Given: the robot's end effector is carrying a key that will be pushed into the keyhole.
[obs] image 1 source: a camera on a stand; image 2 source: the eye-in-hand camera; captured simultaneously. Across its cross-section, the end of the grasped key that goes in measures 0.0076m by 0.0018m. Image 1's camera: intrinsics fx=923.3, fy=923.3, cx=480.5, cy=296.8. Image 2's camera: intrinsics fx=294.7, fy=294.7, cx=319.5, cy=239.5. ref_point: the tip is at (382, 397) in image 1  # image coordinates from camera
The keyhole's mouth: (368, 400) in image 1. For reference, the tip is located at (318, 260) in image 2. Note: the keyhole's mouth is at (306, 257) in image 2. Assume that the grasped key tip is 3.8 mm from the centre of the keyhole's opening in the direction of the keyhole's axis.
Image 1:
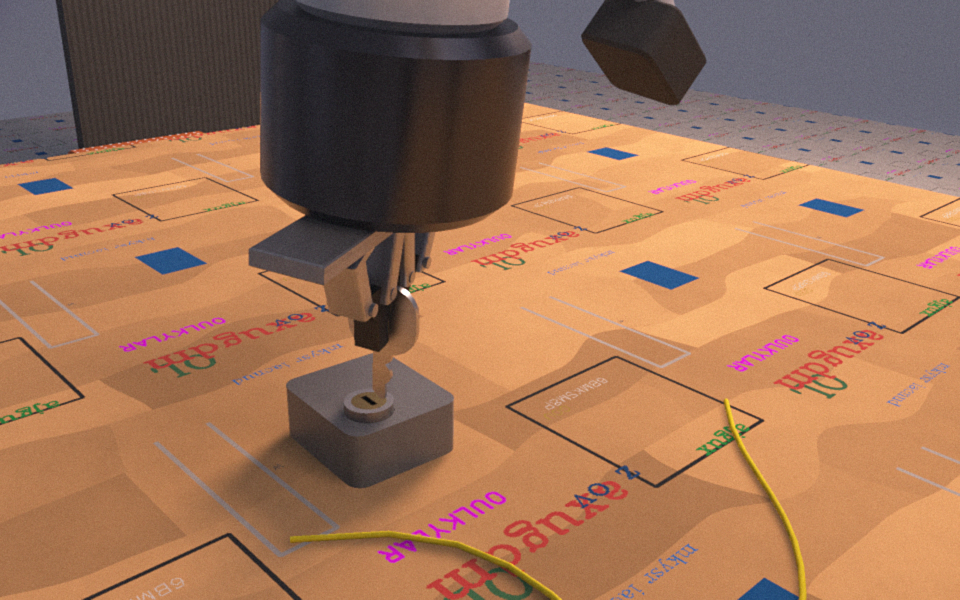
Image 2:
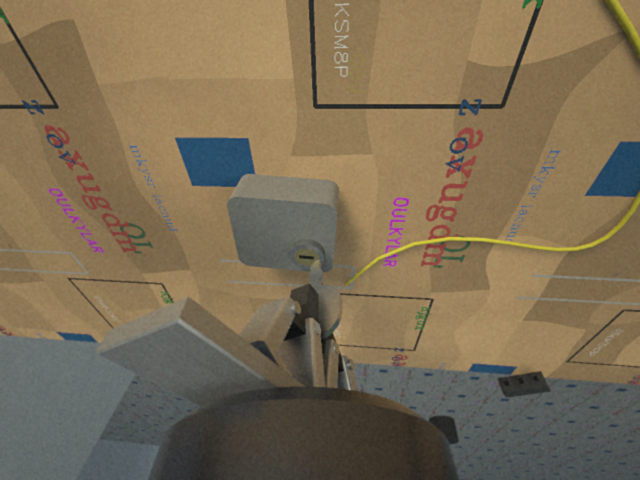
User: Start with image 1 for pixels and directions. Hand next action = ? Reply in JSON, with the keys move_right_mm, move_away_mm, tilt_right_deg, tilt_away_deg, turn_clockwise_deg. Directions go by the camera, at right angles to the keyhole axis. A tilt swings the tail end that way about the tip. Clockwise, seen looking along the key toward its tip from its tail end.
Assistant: {"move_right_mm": -5.2, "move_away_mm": 4.6, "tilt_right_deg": -2, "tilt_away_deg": 1, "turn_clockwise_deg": 31}
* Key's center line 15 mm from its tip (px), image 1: (383, 361)
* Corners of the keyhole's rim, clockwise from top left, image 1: (360, 397), (365, 395), (377, 403), (372, 405)
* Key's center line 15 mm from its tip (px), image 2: (316, 282)
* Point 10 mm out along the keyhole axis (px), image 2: (304, 270)
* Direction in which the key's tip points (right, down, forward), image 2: [0.06, -0.65, 0.76]
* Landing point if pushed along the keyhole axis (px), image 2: (319, 255)
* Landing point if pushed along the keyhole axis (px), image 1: (383, 406)
